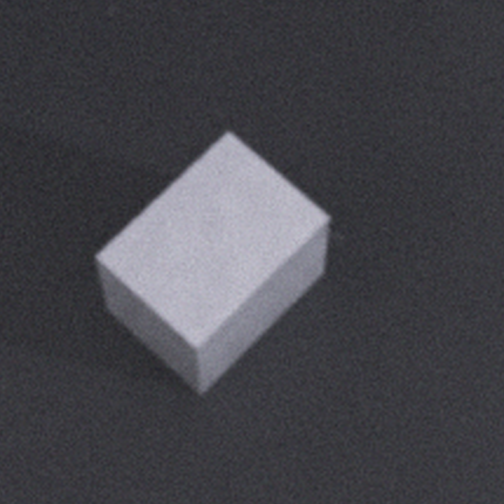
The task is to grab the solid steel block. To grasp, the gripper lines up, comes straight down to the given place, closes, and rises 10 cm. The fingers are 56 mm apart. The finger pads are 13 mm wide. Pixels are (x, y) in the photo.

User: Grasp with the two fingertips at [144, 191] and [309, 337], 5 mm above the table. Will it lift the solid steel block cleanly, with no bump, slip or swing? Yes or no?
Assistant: Yes
